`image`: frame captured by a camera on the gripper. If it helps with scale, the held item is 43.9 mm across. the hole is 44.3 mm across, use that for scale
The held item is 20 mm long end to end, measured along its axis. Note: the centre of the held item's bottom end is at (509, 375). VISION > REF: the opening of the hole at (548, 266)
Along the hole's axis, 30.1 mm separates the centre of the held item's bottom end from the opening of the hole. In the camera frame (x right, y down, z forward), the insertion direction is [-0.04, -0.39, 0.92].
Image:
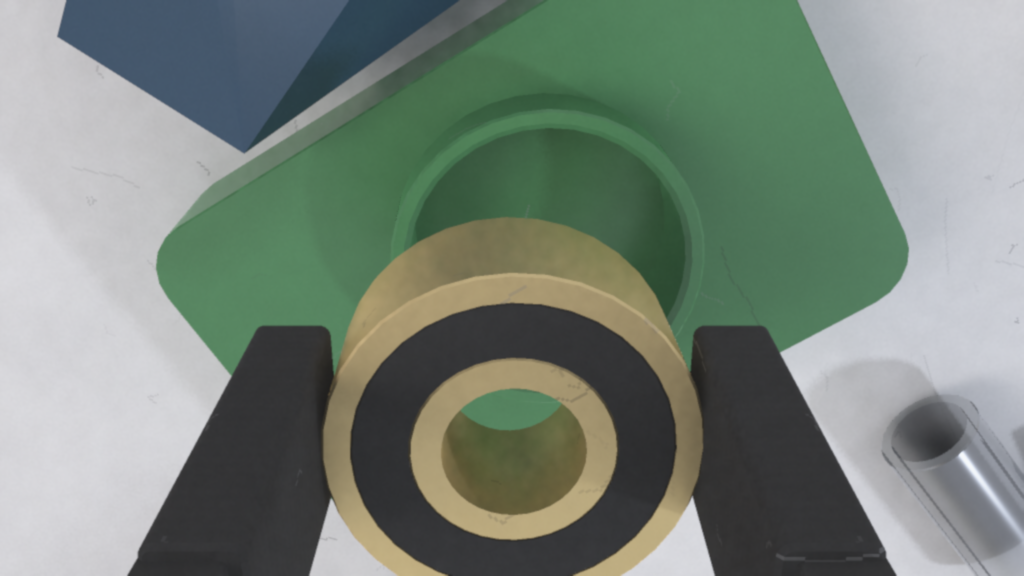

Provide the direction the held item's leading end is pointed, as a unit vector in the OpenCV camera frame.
[-0.03, -0.37, 0.93]
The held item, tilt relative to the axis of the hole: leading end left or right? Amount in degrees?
0°
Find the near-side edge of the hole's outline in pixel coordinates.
(531, 131)
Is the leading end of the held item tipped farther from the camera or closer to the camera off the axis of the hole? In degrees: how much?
1° farther
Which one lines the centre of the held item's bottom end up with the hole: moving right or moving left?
right
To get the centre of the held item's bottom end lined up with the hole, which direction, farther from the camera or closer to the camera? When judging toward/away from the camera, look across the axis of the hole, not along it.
closer
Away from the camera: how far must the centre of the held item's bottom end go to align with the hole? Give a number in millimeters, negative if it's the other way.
-3
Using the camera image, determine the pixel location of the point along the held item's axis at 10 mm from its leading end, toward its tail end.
(511, 412)
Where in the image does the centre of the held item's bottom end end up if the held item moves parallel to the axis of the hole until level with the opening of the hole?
(502, 287)
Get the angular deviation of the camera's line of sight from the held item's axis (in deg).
27
